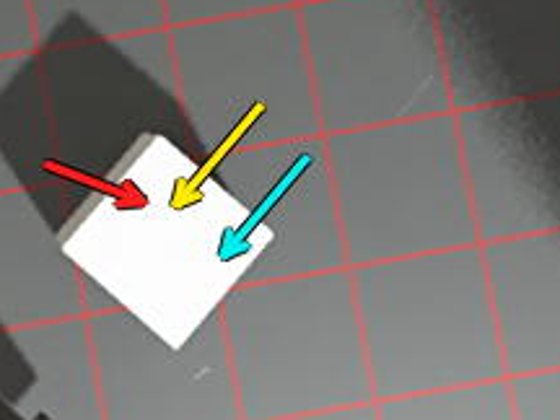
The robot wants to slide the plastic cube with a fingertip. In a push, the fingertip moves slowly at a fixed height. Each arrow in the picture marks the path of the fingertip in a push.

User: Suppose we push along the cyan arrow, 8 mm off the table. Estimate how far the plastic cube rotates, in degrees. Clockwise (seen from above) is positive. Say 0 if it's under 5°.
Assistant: 17
